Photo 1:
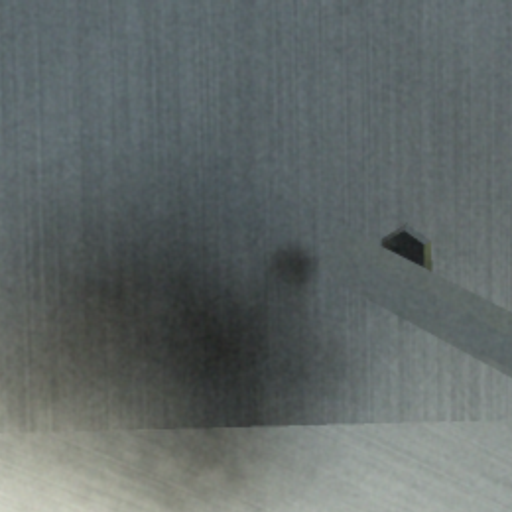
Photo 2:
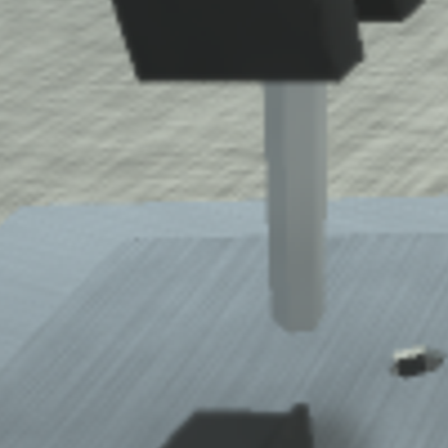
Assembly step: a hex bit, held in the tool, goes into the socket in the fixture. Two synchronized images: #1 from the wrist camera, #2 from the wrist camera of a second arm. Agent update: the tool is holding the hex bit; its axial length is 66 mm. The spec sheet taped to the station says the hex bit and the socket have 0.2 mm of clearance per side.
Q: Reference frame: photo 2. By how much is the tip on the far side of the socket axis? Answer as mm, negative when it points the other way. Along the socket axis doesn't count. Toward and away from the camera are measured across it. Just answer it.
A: 4.5

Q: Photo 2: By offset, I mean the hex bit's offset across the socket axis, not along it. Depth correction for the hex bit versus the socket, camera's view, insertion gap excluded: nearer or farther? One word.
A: nearer

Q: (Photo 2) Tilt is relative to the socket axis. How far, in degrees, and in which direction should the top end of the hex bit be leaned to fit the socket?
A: 8° to the left

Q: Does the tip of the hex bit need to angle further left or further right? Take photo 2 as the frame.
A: Further right

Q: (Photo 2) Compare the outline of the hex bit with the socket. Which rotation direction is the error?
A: Clockwise

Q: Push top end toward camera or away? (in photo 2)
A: away

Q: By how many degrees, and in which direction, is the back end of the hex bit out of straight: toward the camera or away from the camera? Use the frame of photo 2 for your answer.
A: 30°, toward the camera
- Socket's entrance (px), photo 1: [406, 256]
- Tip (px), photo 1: [336, 253]
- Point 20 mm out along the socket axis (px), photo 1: [482, 242]
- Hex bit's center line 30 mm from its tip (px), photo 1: [509, 344]
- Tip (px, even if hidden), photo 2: [298, 315]
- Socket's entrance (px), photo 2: [414, 361]
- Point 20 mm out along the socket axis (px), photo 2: [385, 219]
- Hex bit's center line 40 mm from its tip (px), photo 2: [295, 99]
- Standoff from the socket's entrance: 7.4 mm
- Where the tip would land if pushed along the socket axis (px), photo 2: [310, 365]
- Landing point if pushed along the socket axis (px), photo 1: [313, 257]

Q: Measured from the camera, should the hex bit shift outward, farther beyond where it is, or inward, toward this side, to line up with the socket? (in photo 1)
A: Outward
